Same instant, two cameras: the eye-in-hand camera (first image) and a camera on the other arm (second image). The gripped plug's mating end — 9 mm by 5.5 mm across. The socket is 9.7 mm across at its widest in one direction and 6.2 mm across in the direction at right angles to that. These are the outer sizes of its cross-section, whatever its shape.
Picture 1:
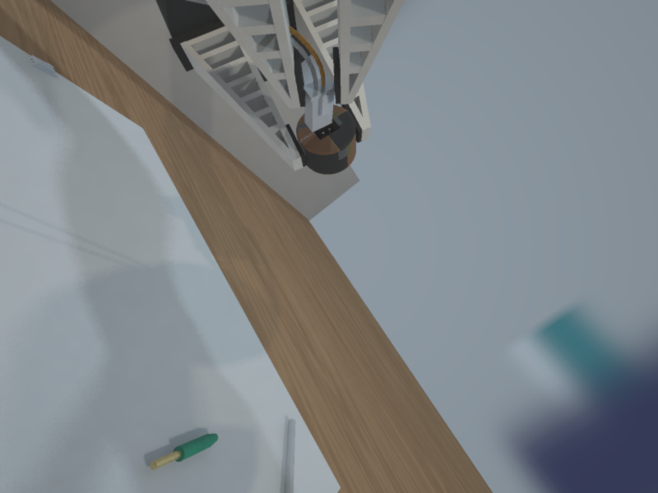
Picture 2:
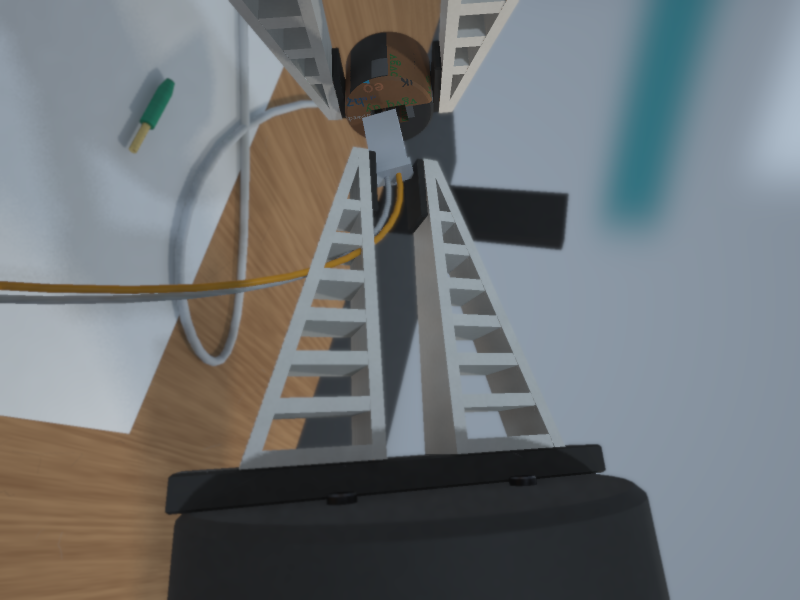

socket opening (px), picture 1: x=326, y=128
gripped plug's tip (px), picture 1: x=318, y=123
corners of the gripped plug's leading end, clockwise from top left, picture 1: x=304, y=123, x=324, y=113, x=331, y=123, x=312, y=132
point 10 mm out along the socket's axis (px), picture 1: x=323, y=111
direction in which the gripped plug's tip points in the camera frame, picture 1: [-0.05, 0.38, 0.93]
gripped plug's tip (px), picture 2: x=380, y=119
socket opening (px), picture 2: x=389, y=115
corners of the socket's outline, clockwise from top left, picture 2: x=369, y=110, x=404, y=104, x=408, y=121, x=375, y=126
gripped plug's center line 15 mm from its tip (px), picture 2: x=390, y=165
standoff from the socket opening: 2.8 mm
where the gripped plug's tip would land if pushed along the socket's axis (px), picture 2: x=380, y=111
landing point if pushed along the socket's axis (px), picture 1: x=319, y=127
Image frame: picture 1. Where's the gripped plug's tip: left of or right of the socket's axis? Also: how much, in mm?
left, 2.7 mm
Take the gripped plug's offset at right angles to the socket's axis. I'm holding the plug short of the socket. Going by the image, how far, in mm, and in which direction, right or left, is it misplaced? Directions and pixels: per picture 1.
2.7 mm, left
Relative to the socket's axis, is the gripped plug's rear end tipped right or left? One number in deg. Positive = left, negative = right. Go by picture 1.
-8
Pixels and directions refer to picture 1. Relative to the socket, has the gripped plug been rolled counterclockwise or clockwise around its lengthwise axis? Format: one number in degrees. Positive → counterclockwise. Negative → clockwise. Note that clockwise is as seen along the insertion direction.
0
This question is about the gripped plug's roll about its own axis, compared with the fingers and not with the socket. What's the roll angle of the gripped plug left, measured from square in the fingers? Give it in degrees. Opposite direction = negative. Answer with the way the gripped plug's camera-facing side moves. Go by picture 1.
-30
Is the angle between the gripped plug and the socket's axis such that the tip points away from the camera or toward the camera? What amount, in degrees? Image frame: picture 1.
toward, 3 degrees
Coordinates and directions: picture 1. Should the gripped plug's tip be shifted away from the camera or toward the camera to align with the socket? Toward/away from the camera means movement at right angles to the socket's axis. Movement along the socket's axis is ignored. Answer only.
toward
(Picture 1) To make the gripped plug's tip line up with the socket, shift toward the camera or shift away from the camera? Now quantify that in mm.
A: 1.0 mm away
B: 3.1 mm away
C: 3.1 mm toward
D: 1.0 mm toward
D
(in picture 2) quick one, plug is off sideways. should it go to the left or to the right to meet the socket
to the right
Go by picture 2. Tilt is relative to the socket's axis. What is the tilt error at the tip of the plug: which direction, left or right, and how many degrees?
Left, 9°
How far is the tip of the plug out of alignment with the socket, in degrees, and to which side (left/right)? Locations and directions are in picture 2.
9 degrees, left
